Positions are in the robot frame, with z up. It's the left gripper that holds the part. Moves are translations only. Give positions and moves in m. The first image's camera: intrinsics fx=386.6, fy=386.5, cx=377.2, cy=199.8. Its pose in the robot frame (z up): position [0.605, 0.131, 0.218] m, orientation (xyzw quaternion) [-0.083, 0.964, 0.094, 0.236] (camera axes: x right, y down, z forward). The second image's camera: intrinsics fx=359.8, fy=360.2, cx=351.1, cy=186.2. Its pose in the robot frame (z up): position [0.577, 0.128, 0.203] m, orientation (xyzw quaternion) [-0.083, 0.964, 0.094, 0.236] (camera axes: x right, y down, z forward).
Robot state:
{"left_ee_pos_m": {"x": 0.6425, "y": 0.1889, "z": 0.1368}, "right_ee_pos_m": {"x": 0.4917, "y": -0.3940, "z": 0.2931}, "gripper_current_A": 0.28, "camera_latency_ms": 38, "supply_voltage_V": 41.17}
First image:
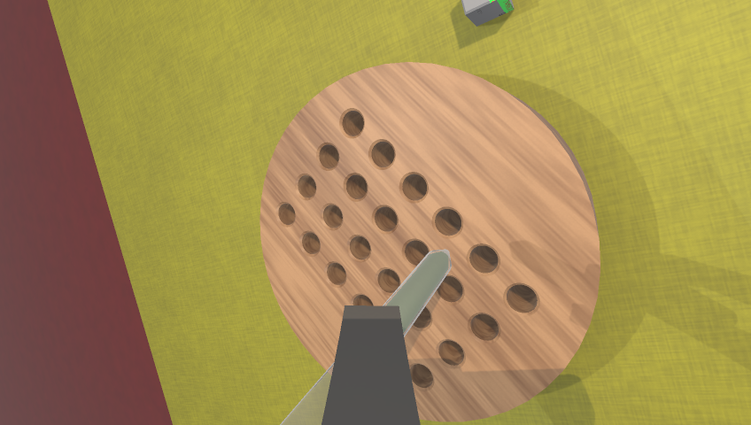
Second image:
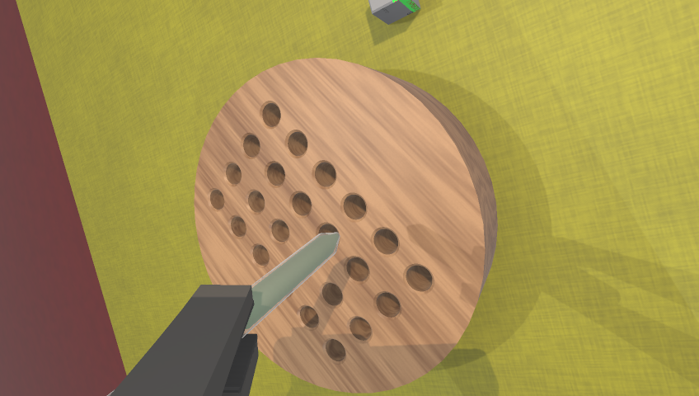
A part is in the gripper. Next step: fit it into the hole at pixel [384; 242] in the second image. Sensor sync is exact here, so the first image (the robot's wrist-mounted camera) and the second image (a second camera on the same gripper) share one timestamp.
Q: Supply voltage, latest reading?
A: 41.17 V
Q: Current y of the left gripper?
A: 0.1889 m
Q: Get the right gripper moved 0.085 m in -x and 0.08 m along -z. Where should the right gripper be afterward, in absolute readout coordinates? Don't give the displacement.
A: {"x": 0.4067, "y": -0.3940, "z": 0.2131}
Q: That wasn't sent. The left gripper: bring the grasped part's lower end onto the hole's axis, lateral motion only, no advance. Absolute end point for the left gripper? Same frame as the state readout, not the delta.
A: {"x": 0.6347, "y": 0.2001, "z": 0.1368}
